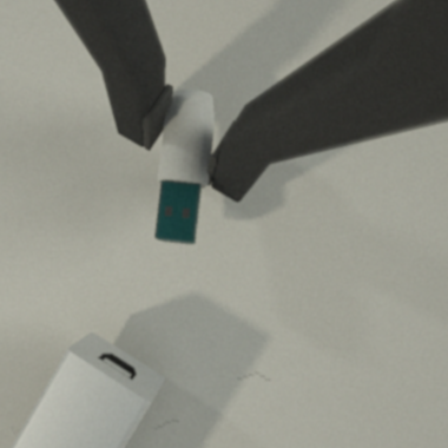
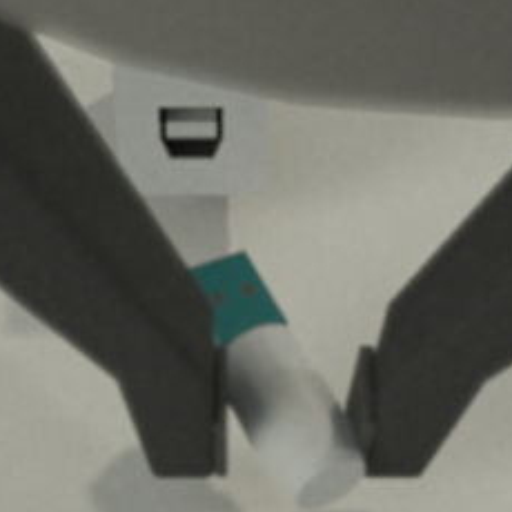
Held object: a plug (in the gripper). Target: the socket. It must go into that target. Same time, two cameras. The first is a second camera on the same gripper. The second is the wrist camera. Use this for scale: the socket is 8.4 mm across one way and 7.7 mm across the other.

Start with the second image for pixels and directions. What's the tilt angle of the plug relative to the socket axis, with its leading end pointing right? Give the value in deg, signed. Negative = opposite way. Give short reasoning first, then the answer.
Leading end at [211, 280]
30 mm back along its center line: [327, 480]
If it were straight, that would be at [210, 479]
The difference has a component of 119.9 px right
At about 9.56 px/mm, that's 119.9 / 9.56 = 12.5 mm
Its tail end leans asin(12.5 / 30) = 25° that way, so its leading end points left
=> -25
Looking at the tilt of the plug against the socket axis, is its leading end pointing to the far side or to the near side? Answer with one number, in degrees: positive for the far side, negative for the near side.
-7
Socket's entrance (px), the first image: [119, 364]
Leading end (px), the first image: [175, 242]
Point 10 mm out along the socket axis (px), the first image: [143, 324]
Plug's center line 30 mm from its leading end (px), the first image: [192, 99]
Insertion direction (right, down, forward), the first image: [-0.50, 0.86, 0.11]
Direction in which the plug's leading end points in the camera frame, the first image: [-0.12, 0.99, -0.08]
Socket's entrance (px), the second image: [191, 133]
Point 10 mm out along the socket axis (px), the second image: [190, 181]
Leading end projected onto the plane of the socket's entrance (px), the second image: [212, 134]
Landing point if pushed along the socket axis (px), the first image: [108, 357]
